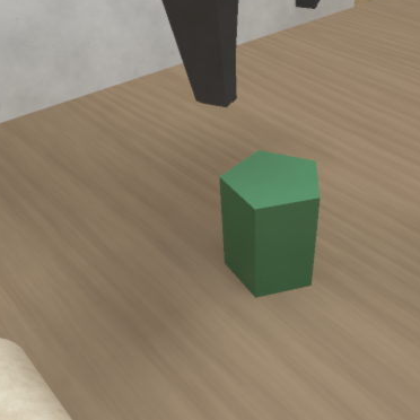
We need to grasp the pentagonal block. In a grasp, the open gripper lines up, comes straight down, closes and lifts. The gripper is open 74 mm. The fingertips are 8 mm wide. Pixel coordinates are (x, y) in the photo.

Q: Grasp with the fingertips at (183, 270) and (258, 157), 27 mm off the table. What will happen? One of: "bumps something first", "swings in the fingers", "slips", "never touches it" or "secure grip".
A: slips
